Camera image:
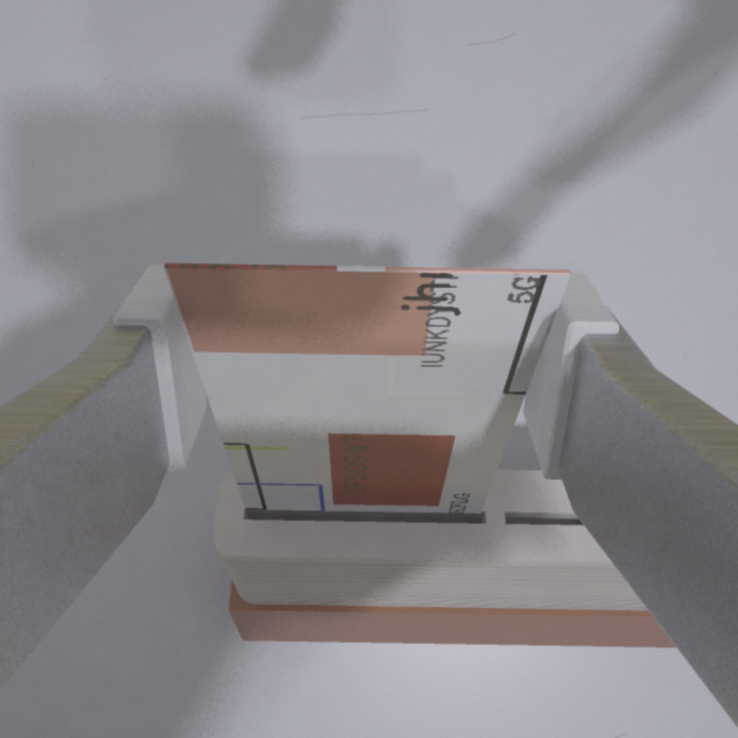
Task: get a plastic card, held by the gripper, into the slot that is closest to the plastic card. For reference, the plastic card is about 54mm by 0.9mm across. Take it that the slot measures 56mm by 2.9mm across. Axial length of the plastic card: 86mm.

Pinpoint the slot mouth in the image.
(365, 515)
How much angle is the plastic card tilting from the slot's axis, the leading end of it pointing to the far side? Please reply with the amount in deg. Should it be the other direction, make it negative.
0
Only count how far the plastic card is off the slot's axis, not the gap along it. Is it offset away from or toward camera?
Away
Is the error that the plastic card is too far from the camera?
Yes
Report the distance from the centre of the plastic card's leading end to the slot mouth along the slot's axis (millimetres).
1.6
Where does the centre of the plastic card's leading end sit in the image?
(363, 509)
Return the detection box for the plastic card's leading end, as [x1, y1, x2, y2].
[251, 506, 474, 513]
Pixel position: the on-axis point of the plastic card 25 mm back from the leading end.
(364, 463)
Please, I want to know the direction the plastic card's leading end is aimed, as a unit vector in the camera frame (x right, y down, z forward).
[-0.01, 0.54, 0.84]
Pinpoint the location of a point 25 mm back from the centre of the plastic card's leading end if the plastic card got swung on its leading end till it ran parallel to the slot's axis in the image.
(364, 463)
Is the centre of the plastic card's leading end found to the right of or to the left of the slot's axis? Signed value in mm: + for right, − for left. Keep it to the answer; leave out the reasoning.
-0.4
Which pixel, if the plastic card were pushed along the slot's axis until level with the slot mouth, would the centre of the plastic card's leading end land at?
(363, 512)
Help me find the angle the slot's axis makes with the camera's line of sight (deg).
21
